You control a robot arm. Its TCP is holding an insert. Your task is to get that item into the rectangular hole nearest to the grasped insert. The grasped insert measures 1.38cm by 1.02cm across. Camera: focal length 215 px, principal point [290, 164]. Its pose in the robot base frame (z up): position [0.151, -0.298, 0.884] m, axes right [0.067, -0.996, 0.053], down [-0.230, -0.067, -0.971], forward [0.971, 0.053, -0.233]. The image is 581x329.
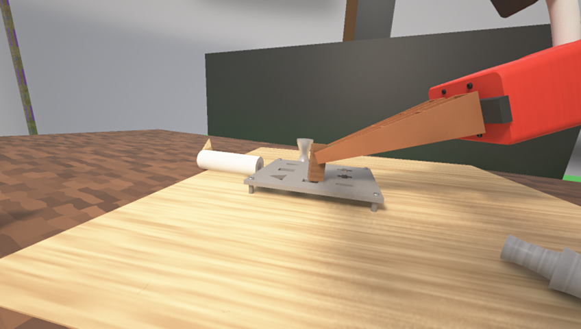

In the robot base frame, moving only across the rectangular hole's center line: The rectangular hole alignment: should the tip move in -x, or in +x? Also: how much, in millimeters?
Can't tell exactly from this view: somewhere between 8.0 mm -x and 6.0 mm +x. I'd look again from closer, or from another side.
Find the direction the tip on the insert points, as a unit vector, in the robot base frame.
[-0.08, 0.05, -1.00]
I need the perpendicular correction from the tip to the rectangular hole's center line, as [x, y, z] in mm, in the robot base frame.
[-0.3, 4.2, 0.0]
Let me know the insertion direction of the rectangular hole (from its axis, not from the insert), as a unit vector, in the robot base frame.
[0.00, 0.00, -1.00]
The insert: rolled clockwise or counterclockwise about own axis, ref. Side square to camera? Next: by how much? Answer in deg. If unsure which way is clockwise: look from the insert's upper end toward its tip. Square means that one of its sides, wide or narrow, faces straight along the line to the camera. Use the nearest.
Hard to tell from this view: probably between 8 deg counterclockwise and 41 deg counterclockwise. I'd look again from closer, or from another side.
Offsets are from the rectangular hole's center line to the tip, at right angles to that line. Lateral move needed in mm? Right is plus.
-4.2 mm
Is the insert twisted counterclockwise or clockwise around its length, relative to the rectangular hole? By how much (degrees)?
Hard to tell from this view: somewhere between 6 deg counterclockwise and 39 deg counterclockwise. I'd look again from closer, or from another side.
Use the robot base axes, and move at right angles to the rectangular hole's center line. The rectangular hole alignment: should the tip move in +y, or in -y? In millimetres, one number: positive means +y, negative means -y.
4.2
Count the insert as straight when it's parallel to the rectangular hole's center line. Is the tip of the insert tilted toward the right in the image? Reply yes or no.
no
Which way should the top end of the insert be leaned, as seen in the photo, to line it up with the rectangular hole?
Left
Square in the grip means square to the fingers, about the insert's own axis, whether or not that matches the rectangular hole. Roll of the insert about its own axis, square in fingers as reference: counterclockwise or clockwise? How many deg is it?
Hard to tell from this view: somewhere between 3 deg clockwise and 31 deg counterclockwise. A closer look or another angle would help.
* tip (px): [315, 180]
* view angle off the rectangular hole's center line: 73 deg
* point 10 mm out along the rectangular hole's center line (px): [311, 170]
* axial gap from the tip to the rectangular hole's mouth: 0.9 mm
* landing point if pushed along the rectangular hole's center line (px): [315, 180]
